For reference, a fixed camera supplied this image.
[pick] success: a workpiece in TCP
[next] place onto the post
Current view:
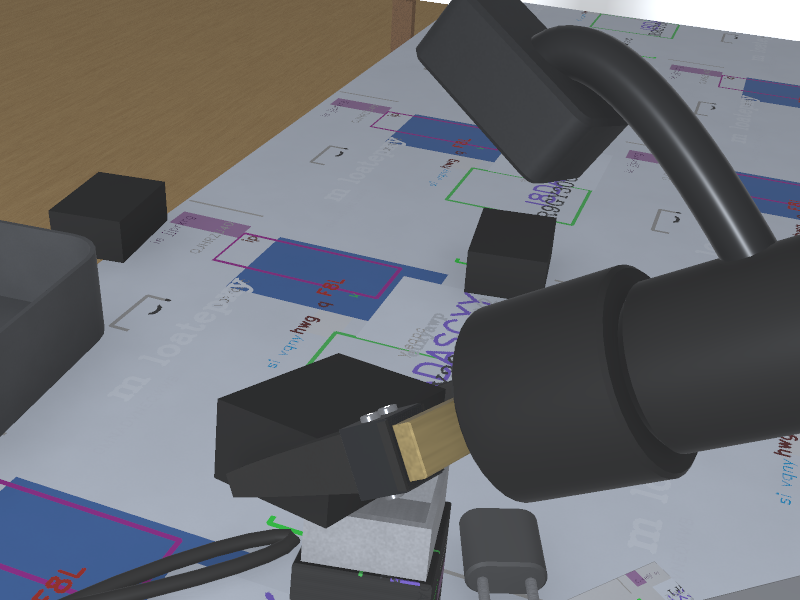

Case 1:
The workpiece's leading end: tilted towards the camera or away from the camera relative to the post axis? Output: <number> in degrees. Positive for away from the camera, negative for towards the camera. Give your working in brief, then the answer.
Leading end at (330, 470)
20 mm back along its center line: (334, 416)
If it were straight, that would be at (334, 415)
The difference has a component of 0.7 px towards the camera
At about 1.12 px/mm, that's 0.7 / 1.12 = 0.6 mm
Its rear end leans asin(0.6 / 20) = 2° that way, so its leading end points away from the camera
Answer: 2

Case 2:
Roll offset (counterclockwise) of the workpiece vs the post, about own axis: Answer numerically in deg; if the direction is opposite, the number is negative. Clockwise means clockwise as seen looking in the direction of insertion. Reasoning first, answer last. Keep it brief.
Across its leading end, its midline runs from (277, 448) to (386, 493)
Matched to the post, that would run from (263, 460) to (397, 480)
So it's rolled about 26° clockwise
Answer: -26

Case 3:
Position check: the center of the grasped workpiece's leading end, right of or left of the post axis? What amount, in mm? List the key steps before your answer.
Leading end at (330, 470), post at (382, 481)
Gap along the axis ≈ 2.1 mm
Pushed straight on, it lands at (329, 476)
Its miss has a component of 53.4 px left
Scale that way ≈ 2.95 px/mm
Offset = 53.4 / 2.95 = 18.1 mm
Answer: 18.1 mm left

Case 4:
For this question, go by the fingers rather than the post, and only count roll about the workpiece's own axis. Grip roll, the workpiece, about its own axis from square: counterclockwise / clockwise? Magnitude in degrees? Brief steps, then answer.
Across its leading end, its midline runs from (277, 448) to (386, 493)
Square in the fingers, that would run from (277, 448) to (386, 493)
So it's rolled about 0°
Answer: 0 degrees
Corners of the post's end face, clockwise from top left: (341, 441), (450, 457), (431, 529), (304, 509)
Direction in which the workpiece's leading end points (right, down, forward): [-0.09, 0.95, 0.28]
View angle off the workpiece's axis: 63 degrees
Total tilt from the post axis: 2 degrees
